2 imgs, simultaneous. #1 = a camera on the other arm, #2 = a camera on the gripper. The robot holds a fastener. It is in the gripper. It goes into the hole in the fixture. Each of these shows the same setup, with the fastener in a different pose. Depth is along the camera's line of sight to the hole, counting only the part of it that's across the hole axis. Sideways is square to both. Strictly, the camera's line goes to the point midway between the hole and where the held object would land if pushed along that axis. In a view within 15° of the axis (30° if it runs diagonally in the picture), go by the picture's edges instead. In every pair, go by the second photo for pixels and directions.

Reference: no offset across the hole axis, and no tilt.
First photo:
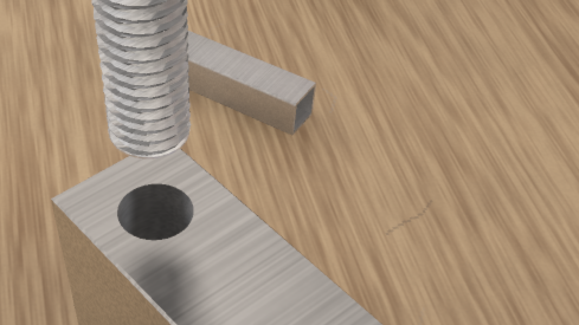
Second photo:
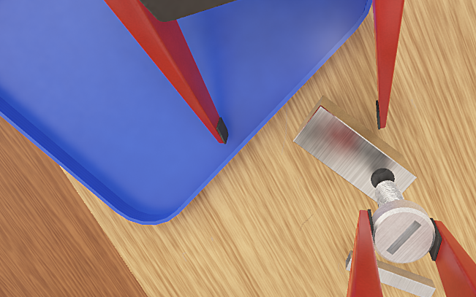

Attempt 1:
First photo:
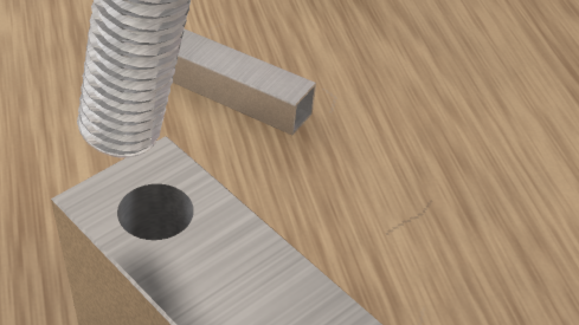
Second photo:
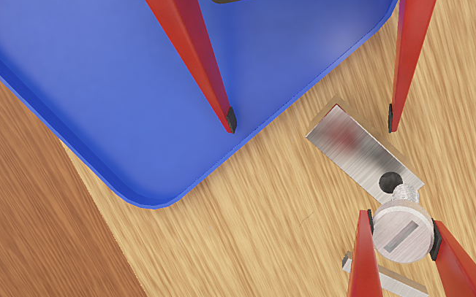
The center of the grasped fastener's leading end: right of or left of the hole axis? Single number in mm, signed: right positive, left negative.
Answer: 4.3

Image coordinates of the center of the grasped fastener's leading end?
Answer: (405, 194)

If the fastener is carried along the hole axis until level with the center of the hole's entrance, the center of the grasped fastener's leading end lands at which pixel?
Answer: (399, 181)

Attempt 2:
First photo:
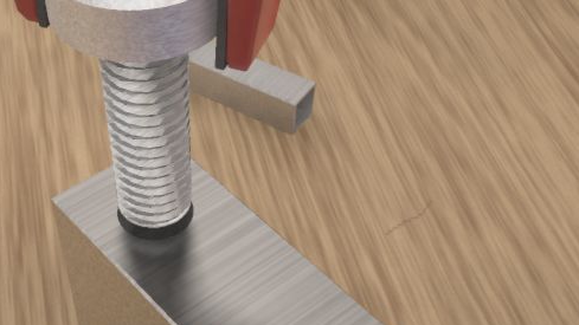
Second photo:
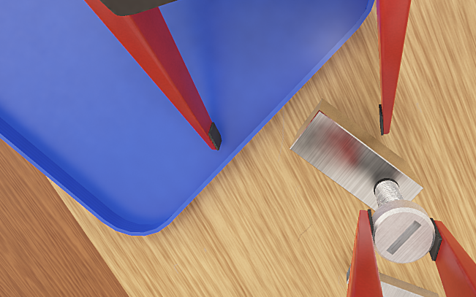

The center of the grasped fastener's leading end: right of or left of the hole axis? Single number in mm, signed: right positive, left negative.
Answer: 0.0

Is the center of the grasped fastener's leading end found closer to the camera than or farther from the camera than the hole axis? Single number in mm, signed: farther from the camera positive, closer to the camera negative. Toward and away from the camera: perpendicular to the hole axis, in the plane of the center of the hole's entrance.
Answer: -0.1

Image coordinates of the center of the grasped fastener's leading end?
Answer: (387, 191)

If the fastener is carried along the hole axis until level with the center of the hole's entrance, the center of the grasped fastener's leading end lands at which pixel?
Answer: (386, 189)

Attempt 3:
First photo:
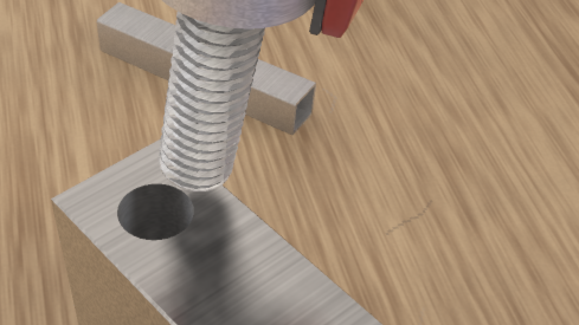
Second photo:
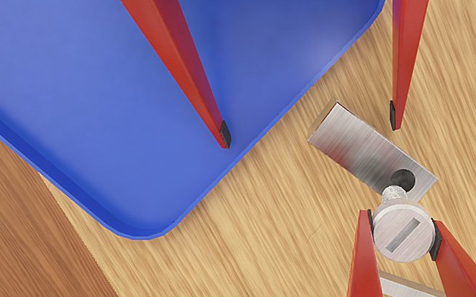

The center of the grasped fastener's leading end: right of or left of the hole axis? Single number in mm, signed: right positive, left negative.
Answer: -5.0

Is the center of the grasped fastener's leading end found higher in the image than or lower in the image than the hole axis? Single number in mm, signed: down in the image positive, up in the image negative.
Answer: 6.2

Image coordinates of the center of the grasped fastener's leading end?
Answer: (394, 196)

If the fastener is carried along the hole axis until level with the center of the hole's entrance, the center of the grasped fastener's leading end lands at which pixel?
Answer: (391, 193)

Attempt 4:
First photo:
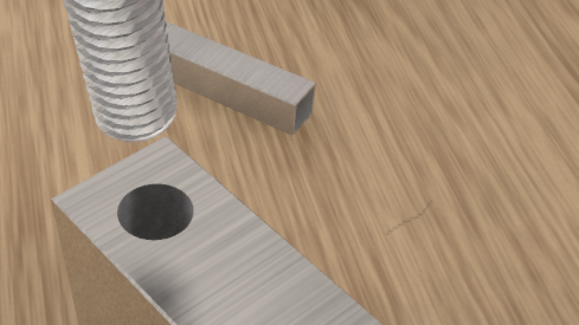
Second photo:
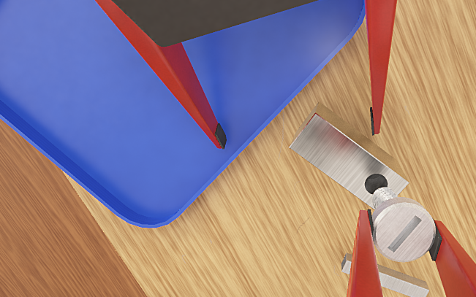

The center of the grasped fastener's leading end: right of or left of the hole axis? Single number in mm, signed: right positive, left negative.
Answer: 1.7

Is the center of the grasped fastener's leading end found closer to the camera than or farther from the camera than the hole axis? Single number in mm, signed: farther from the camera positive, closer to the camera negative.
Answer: -0.4

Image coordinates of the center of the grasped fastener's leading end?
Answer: (384, 198)

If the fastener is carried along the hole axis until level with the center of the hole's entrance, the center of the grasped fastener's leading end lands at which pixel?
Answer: (379, 182)
